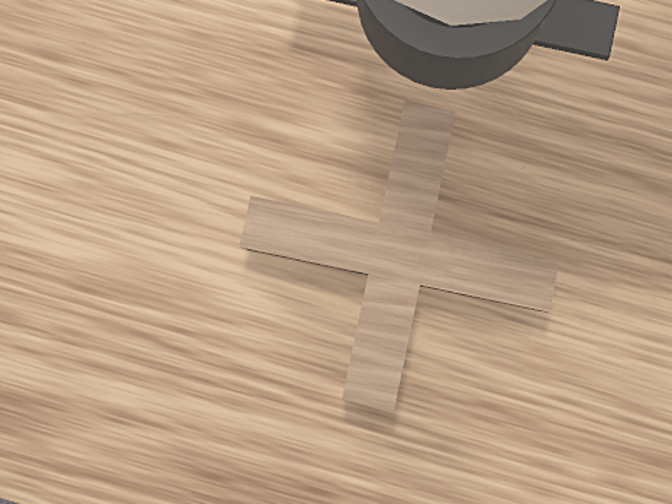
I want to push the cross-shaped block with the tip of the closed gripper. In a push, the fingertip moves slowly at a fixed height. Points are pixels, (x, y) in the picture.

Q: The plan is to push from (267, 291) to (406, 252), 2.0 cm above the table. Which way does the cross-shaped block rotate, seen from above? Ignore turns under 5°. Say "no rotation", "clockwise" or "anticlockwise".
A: no rotation
